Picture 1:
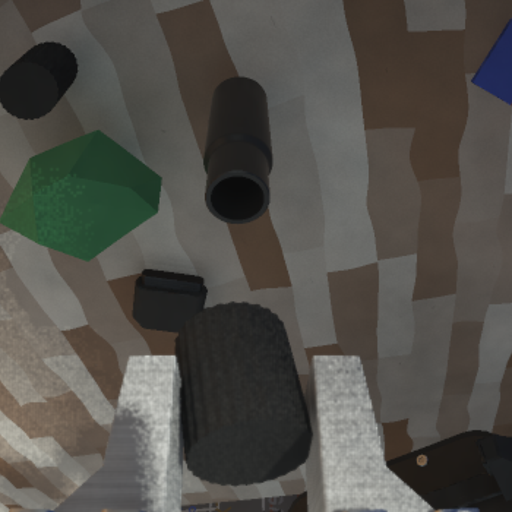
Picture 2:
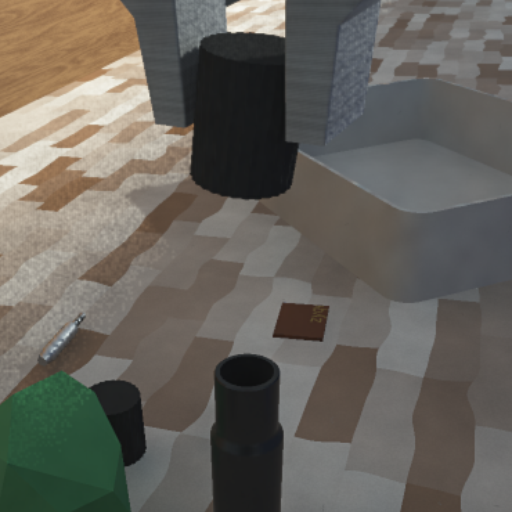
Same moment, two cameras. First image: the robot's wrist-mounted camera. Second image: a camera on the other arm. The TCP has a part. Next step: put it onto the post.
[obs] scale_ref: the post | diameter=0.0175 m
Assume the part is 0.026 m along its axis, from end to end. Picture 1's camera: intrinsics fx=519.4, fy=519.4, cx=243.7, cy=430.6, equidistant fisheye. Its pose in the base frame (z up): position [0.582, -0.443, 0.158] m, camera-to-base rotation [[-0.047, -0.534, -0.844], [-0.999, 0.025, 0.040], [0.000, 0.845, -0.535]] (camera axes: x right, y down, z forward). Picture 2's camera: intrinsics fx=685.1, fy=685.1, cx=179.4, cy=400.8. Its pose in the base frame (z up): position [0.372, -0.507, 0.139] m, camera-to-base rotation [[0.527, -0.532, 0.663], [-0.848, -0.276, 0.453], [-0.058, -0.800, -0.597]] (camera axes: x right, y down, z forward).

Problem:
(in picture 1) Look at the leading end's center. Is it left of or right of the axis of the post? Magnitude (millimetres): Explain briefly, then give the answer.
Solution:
Leading end at [230, 342], post at [237, 198]
Gap along the axis ≈ 51.8 mm
Pushed straight on, it lands at [234, 202]
Its miss has a component of 3.1 px left
Scale that way ≈ 3.74 px/mm
Offset = 3.1 / 3.74 = 0.8 mm
=> 0.8 mm left

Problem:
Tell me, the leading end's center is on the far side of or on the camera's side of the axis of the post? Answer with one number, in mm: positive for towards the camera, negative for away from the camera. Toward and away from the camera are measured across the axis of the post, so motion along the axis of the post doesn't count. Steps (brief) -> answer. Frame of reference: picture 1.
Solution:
Picture 1: leading end at [230, 342], post at [237, 198]
Picture 2: leading end at [240, 177], post at [246, 371]
Let g be the gap along the axis, d the offset away from picture 1's camera, and s the offset to the right in picture 1
s ≈ -0.8 mm
In picture 1 it looks 28.4 mm out along the axis: 0.53 g + 0.85 d = 28.4
In picture 2 it looks 42.5 mm out along the axis: 0.83 g - 0.48 d - 0.3 s = 42.5
Solving: g = 51.6 mm, d = 1.2 mm
=> -1.2
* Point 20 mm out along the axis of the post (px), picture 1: [236, 242]
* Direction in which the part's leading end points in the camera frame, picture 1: [-0.15, -0.84, 0.53]
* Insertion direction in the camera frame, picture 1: [0.00, -0.84, 0.54]
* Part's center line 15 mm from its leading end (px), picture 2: [249, 106]
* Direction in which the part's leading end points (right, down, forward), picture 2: [-0.06, 0.75, 0.66]
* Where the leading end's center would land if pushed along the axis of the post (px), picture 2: [241, 372]
